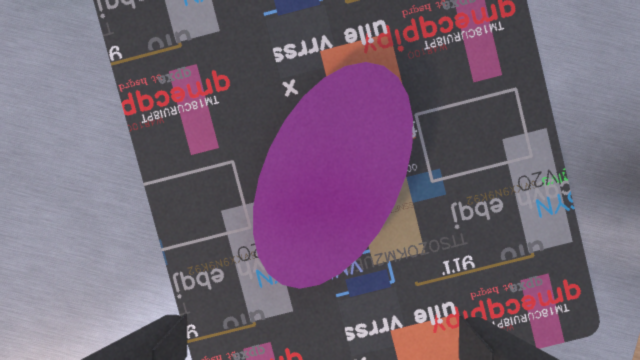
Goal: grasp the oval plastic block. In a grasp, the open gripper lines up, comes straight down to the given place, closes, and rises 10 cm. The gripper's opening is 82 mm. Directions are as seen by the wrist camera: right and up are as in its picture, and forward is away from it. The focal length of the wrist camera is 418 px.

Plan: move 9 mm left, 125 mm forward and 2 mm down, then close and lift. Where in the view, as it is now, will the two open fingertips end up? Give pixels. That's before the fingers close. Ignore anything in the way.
[238, 261] and [374, 262]

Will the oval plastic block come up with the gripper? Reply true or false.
false

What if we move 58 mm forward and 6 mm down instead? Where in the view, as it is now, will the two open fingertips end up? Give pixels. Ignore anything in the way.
[229, 298] and [414, 299]

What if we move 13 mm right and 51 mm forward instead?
[256, 289] and [449, 290]

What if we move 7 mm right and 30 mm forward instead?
[231, 304] and [450, 306]

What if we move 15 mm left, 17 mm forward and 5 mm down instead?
[160, 330] and [399, 332]
